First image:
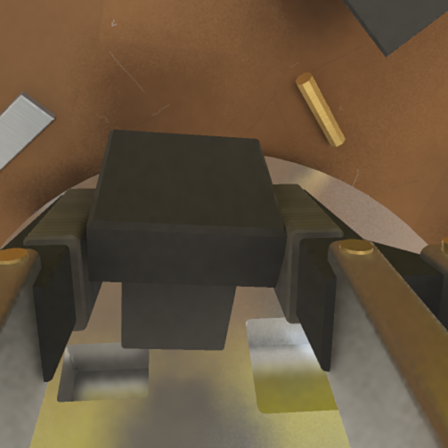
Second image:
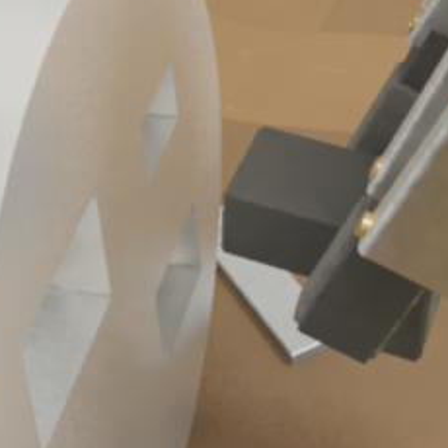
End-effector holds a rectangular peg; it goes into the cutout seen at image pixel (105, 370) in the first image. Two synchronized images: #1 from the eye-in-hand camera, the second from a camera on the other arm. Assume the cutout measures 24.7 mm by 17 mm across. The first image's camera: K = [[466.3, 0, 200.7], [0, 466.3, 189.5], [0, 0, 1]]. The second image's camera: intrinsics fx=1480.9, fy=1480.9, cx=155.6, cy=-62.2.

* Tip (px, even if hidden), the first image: (173, 324)
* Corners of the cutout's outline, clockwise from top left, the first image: (66, 344), (149, 340), (147, 397), (56, 402)
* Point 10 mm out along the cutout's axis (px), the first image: (100, 352)
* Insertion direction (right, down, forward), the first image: [-0.01, 0.75, 0.67]
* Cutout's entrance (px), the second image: (160, 122)
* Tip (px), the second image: (239, 186)
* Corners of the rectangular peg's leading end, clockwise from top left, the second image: (258, 129), (254, 180), (220, 246), (223, 193)
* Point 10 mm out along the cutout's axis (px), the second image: (202, 126)
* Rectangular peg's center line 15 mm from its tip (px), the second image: (306, 205)
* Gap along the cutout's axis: 23.8 mm
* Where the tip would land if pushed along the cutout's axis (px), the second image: (133, 174)
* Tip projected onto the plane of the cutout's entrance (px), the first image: (175, 370)
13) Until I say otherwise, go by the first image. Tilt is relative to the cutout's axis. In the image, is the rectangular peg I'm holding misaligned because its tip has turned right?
No
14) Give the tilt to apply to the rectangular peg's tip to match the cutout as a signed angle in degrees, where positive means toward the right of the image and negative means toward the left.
+7°
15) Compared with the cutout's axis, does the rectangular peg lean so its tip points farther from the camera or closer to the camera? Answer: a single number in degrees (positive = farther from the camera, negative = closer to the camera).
-6
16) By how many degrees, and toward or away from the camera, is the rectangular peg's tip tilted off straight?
6 degrees, toward the camera.
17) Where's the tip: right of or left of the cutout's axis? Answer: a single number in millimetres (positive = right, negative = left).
19.5
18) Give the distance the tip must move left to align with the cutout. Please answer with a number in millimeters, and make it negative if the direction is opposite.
19.5
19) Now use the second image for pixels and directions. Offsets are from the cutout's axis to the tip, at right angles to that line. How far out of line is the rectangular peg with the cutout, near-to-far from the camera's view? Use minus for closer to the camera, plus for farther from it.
-16.0 mm
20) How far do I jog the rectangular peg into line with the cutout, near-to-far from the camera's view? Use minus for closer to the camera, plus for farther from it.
+16.0 mm
